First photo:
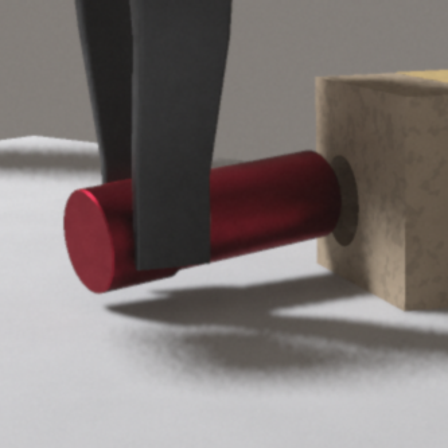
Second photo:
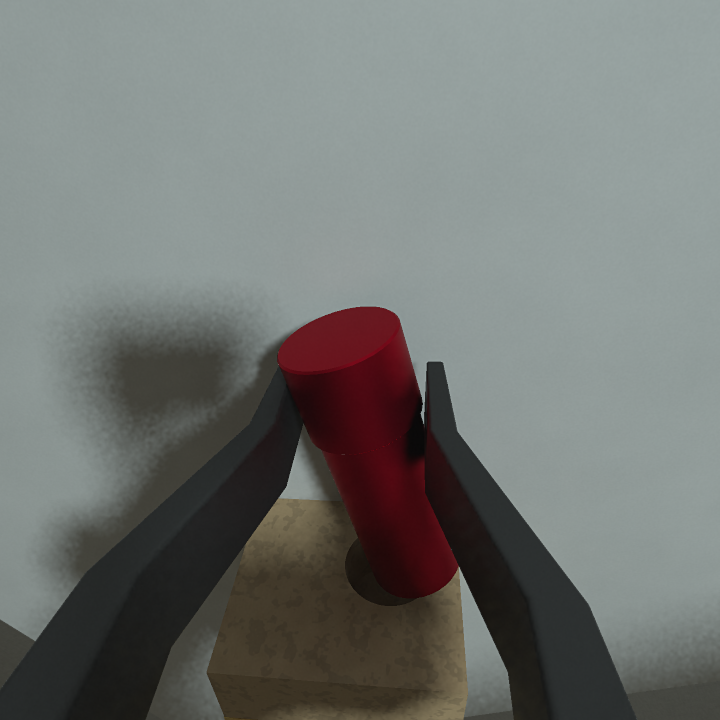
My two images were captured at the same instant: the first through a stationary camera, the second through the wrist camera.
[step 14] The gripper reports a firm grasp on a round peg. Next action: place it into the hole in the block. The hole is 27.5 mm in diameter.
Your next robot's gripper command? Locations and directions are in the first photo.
Swing the round peg's back end 6° up in the image and 14° away from the camera, pivoting on its tip. Shift the round peg 2.9 mm down in the image and 7.9 mm toward the camera. Then push it straight in.
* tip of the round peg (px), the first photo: (318,193)
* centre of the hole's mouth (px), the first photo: (341,201)
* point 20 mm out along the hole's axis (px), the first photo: (278,205)
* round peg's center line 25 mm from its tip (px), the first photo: (249,207)
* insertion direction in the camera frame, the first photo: [0.95, -0.10, 0.30]
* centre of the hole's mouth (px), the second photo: (389,563)
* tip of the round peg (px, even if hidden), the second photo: (416,561)
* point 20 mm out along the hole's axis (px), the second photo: (389,522)
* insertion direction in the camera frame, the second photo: [0.03, 0.82, 0.57]
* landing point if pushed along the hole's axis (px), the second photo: (416,569)
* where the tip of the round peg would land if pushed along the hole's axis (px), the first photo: (331,192)
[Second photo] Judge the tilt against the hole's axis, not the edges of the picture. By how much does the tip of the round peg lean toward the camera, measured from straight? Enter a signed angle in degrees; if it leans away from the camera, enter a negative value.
4°
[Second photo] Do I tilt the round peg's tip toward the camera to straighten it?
No.
